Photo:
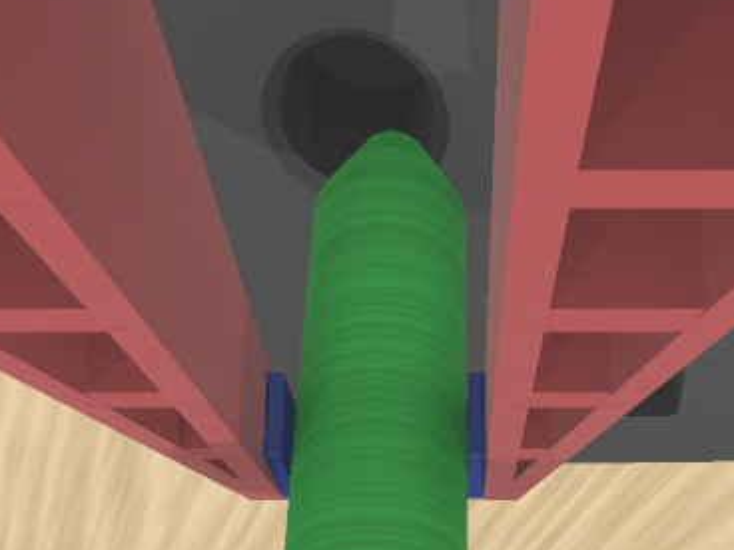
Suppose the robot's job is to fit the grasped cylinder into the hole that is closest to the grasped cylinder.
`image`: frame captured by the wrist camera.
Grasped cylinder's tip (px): (393, 159)
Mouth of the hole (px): (355, 123)
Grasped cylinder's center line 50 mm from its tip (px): (380, 450)
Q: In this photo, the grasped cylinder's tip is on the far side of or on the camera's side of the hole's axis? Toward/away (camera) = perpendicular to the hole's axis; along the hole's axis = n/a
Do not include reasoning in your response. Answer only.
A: Far side
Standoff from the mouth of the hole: 3 mm
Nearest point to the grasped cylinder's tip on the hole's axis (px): (353, 136)
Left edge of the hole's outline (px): (276, 107)
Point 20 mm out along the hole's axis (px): (341, 214)
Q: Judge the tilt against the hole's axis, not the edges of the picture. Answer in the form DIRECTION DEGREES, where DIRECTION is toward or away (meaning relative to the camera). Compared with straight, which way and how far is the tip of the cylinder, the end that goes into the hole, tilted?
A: toward 5
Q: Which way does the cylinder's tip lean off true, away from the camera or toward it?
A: Toward
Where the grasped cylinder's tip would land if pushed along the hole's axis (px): (394, 146)
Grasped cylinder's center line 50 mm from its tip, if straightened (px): (362, 422)
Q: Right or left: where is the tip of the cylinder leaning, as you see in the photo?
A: left
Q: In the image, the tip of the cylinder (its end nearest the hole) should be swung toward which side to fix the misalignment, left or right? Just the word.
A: right
